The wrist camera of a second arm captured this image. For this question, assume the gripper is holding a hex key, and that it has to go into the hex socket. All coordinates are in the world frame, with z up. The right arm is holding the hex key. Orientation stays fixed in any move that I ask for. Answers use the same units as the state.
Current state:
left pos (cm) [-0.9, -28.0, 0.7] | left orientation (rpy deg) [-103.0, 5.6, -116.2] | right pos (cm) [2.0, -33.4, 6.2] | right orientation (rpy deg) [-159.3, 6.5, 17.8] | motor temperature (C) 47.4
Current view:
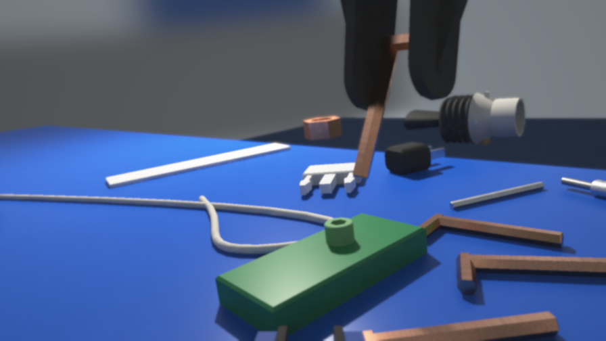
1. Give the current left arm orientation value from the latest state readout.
[-103.0, 5.6, -116.2]
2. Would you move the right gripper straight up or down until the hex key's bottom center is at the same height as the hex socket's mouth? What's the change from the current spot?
[0.0, 0.0, -1.9]
